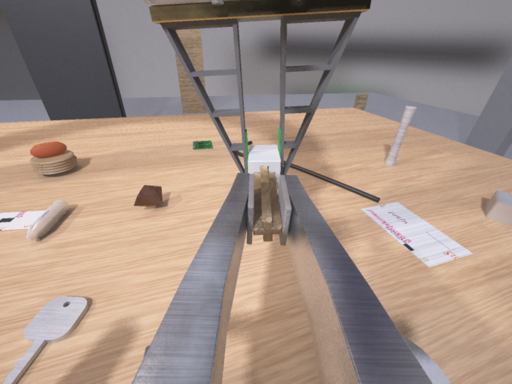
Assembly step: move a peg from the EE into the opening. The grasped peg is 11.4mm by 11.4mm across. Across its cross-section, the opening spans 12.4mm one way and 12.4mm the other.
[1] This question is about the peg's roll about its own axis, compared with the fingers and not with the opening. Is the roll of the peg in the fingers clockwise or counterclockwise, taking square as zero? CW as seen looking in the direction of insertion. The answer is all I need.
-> Counterclockwise

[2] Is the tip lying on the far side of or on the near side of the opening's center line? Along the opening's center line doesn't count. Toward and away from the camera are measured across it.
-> Near side

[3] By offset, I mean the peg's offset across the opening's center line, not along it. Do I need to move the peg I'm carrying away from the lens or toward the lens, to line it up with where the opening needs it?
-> I need to move it away from the lens.

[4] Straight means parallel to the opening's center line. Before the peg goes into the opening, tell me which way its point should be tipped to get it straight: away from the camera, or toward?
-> Away

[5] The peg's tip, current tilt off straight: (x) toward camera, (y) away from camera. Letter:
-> x

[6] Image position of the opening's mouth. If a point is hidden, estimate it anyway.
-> (264, 176)

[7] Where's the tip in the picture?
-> (264, 174)

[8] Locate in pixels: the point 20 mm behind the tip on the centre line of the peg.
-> (265, 194)

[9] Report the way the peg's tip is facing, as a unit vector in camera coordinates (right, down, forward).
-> [0.00, -0.55, 0.84]

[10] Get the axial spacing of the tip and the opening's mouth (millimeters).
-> 3

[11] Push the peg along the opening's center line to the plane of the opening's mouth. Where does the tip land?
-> (264, 172)

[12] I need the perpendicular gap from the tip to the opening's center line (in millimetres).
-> 2
